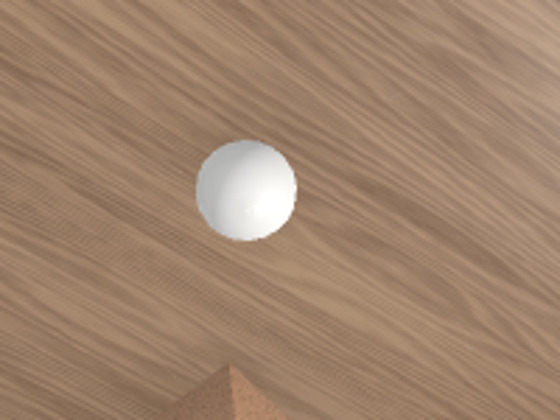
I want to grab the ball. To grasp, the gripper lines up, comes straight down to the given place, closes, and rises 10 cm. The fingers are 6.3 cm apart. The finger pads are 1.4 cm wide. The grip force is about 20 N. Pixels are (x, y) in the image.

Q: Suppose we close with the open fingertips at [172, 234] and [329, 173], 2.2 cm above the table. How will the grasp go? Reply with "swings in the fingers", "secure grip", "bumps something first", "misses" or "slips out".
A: secure grip
